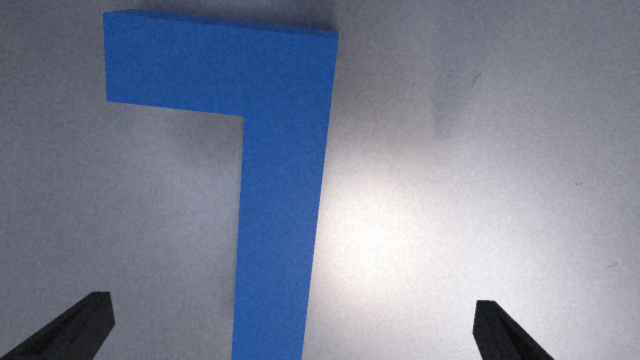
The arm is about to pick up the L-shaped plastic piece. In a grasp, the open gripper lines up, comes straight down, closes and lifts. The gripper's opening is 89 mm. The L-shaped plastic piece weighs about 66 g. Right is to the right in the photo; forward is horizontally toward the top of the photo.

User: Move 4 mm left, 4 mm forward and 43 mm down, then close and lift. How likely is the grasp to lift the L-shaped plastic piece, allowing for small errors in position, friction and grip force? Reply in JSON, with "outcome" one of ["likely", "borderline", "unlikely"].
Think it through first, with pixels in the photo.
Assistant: Open fingertips: (153, 217) and (429, 222)
Their height above the table: 13 mm
Way in: clear.
The fingers overlap it by 7 mm from their tips.
Width at the pads: 24 mm
Once gripped, the pads press on it head-on.
Weight: about 66 g
Center of mass: (258, 174), 16 mm horizontally from the middle of where it's gripped
The pads can hold that.
Answer: {"outcome": "likely"}
